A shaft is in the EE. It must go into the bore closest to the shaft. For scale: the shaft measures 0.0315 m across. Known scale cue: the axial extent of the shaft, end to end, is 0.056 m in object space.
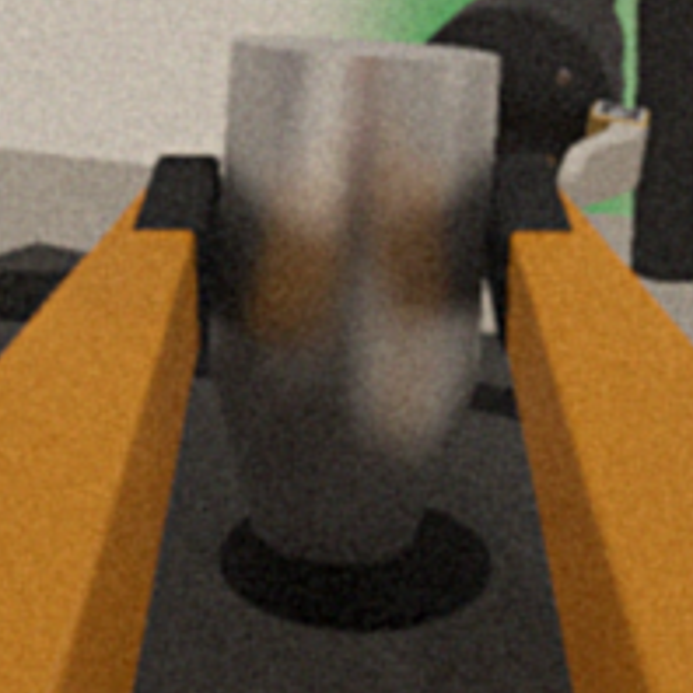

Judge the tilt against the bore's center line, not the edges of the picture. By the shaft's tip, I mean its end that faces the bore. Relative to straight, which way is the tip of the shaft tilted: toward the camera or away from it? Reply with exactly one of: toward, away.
toward

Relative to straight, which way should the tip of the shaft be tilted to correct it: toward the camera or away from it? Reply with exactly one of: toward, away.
away

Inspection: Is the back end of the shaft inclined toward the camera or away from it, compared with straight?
The back end is inclined 3° away from the camera.

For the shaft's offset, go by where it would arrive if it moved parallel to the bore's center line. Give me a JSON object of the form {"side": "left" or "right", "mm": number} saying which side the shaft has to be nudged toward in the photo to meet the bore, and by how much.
{"side": "right", "mm": 2.8}

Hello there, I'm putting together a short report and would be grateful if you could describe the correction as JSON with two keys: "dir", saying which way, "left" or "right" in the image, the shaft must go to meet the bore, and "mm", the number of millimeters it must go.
{"dir": "right", "mm": 2.8}

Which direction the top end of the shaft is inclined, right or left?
It is inclined to the right.

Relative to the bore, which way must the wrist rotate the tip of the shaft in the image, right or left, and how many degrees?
Right, 3 degrees
